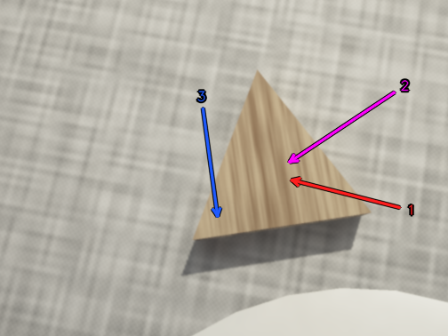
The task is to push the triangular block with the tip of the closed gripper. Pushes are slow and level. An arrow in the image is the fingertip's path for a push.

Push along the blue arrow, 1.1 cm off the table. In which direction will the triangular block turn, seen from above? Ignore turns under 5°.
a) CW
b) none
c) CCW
c
